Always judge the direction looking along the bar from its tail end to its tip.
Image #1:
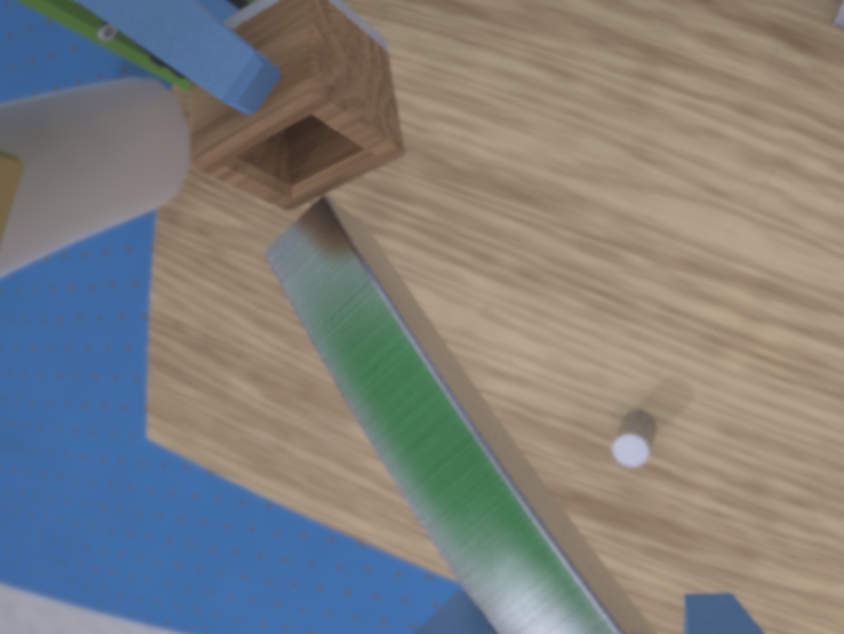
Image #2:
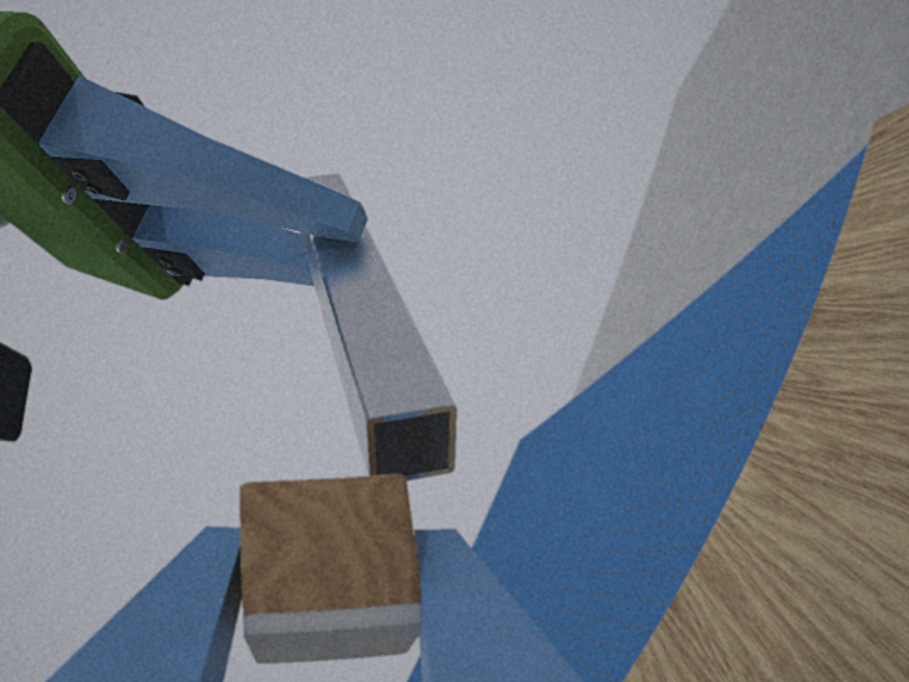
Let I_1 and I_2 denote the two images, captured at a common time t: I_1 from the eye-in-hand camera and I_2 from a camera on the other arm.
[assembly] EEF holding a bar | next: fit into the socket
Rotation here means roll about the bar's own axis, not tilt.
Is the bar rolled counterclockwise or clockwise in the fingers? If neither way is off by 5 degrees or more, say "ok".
Counterclockwise
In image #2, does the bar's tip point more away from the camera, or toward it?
Toward
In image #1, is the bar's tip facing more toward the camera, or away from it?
Away
